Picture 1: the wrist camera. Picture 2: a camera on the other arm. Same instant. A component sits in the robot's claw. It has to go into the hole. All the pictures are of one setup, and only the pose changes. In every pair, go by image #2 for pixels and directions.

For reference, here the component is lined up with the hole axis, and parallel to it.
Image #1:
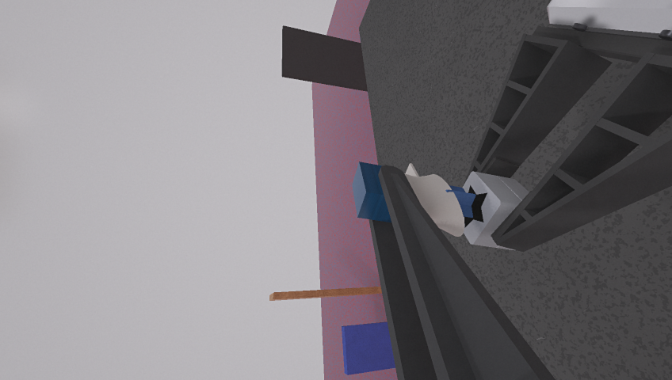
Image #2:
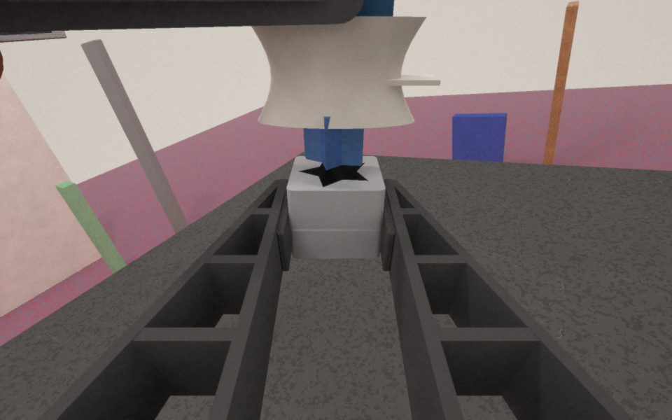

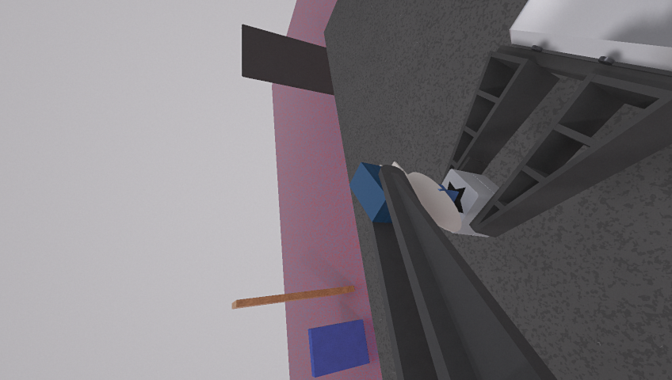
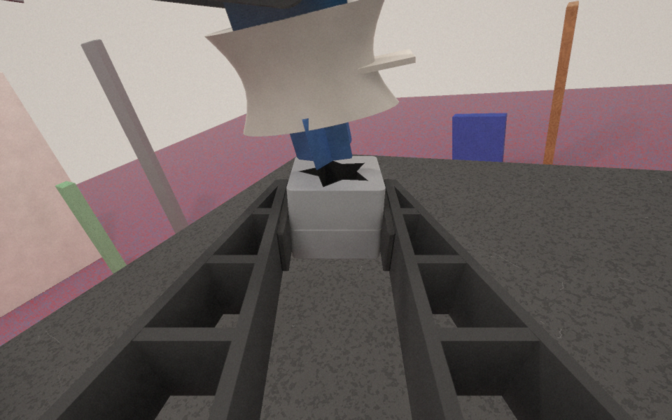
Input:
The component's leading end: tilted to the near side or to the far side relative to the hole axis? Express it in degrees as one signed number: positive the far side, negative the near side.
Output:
+6.0
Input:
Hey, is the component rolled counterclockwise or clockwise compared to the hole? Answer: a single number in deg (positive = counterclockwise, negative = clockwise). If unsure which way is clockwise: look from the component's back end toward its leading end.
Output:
-1.9
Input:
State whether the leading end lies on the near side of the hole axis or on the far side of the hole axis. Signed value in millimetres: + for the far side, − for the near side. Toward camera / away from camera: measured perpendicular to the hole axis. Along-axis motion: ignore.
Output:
-0.1
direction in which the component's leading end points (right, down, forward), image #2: [0.21, 0.79, 0.58]
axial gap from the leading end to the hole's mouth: 5.5 mm

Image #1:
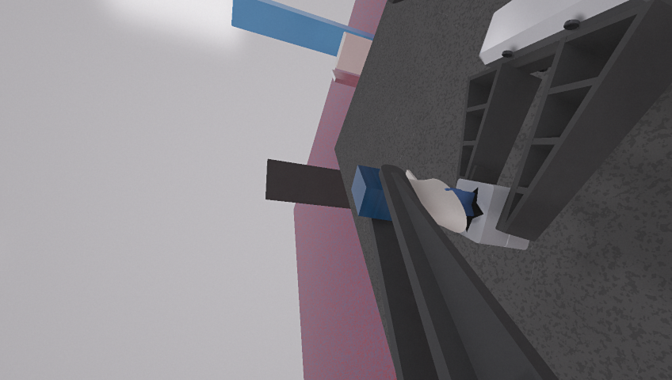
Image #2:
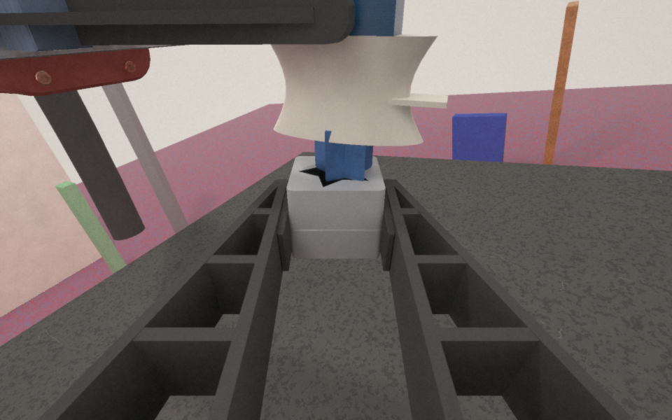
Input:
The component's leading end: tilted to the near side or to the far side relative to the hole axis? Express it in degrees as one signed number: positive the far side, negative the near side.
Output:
0.0
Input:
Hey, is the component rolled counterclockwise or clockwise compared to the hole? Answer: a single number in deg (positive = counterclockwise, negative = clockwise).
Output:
-17.4
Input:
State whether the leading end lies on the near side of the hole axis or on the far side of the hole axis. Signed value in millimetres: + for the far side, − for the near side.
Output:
-0.4
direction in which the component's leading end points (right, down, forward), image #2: [0.00, 0.86, 0.50]
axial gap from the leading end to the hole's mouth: 0.1 mm

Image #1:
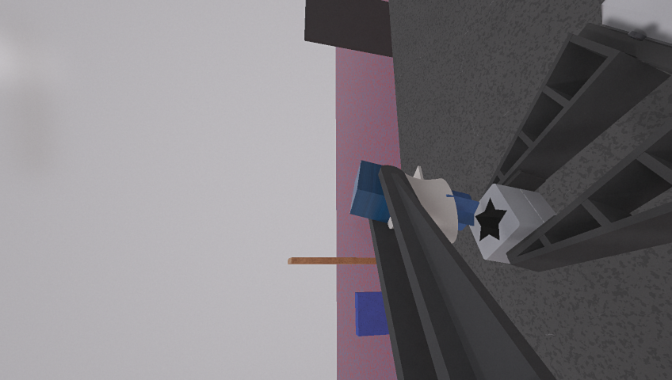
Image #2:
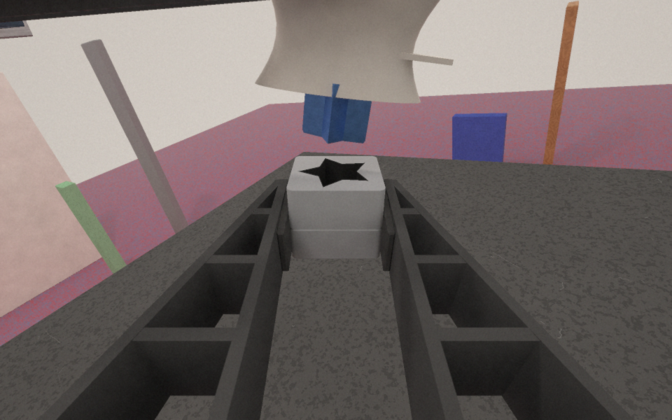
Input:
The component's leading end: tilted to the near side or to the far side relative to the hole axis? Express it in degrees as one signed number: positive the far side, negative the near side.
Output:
-1.8
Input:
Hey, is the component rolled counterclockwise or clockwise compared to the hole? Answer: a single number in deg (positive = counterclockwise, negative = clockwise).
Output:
+5.6
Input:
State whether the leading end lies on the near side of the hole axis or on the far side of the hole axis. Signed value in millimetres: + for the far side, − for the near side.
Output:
-2.6
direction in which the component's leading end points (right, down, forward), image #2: [-0.12, 0.87, 0.47]
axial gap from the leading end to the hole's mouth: 12.1 mm

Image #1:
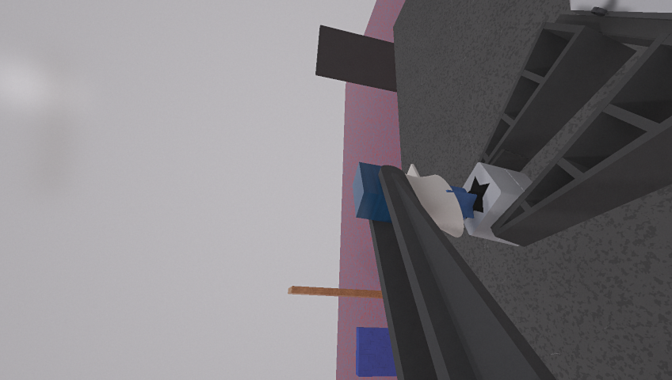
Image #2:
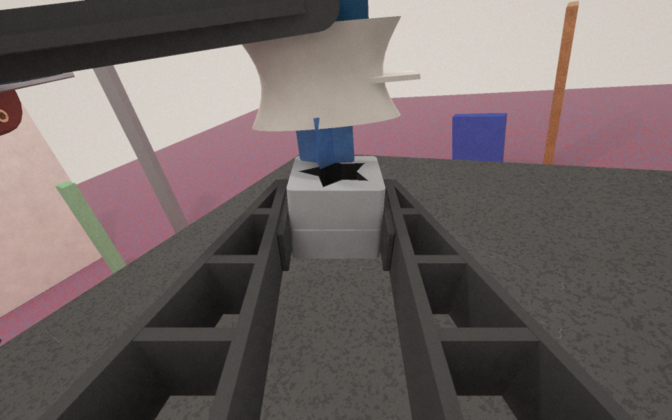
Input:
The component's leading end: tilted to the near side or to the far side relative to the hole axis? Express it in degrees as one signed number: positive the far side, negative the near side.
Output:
-1.5
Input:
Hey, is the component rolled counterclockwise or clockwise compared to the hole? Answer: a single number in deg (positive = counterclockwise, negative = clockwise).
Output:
+1.4
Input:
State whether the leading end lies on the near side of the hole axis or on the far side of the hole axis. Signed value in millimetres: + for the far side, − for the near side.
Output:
+4.6
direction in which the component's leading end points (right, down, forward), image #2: [0.08, 0.87, 0.48]
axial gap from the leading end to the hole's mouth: 2.5 mm

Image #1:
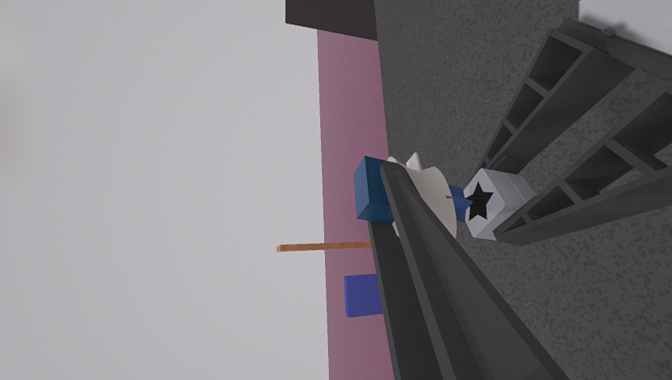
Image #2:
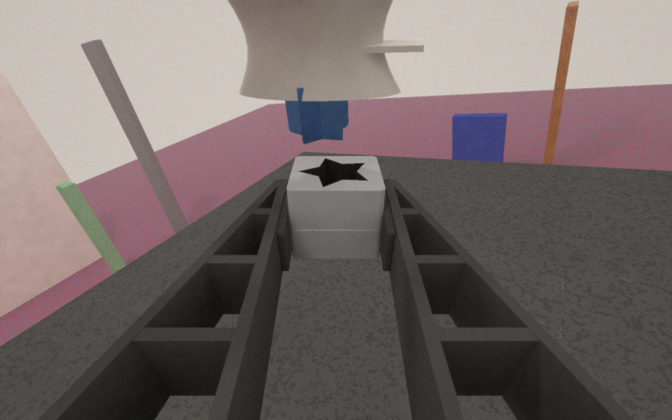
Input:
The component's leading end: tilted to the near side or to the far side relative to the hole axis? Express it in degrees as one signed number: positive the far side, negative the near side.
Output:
+5.4
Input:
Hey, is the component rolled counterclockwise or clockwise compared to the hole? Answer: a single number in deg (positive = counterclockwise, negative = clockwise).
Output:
-9.7
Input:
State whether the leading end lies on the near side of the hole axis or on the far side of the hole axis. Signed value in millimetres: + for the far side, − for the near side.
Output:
+0.5
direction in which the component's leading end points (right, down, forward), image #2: [0.05, 0.81, 0.58]
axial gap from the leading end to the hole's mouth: 12.1 mm
